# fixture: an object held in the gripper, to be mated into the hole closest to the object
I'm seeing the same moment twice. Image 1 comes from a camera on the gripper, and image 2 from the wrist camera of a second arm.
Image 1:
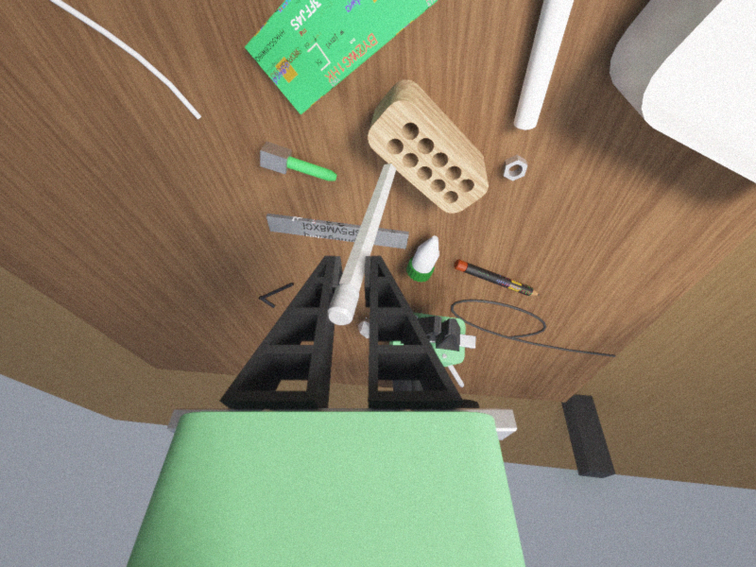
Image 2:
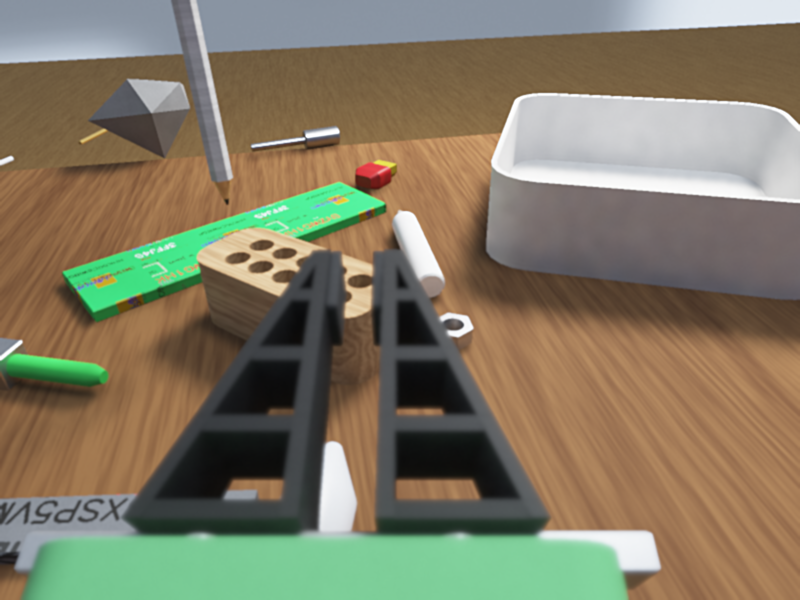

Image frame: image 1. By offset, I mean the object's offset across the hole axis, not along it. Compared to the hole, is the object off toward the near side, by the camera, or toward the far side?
Toward the near side, 2.4 mm.
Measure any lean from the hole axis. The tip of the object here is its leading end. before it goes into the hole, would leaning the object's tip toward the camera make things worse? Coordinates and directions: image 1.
no
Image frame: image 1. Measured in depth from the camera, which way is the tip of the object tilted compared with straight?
Away from the camera
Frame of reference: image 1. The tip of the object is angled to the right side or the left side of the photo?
It is angled to the right side.
